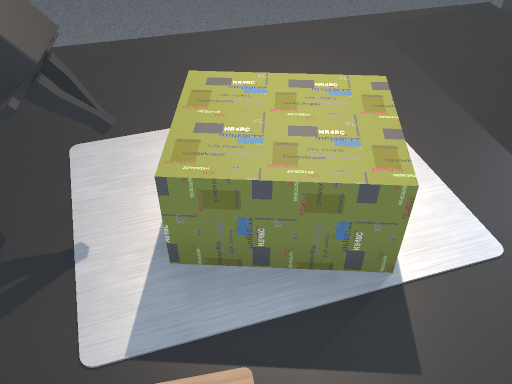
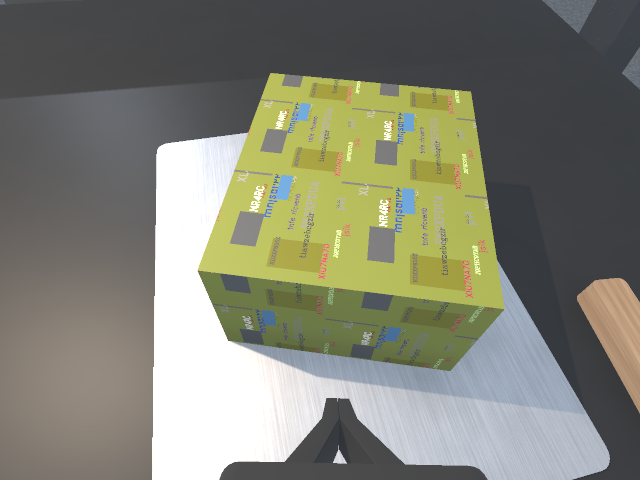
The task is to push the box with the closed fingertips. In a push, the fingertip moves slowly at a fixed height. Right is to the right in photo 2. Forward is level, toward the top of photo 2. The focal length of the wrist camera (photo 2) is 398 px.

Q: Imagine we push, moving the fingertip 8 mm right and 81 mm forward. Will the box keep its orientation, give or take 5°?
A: Yes.

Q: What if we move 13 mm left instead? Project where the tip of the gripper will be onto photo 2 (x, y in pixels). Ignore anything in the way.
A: [306, 412]

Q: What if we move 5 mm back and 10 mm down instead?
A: [336, 430]

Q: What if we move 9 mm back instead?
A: [338, 435]

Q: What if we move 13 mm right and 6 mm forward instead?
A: [366, 397]

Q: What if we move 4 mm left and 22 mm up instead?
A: [330, 398]

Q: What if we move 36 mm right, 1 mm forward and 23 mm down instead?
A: [411, 421]

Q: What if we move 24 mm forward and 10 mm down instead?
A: [334, 364]

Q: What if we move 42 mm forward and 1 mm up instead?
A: [335, 320]
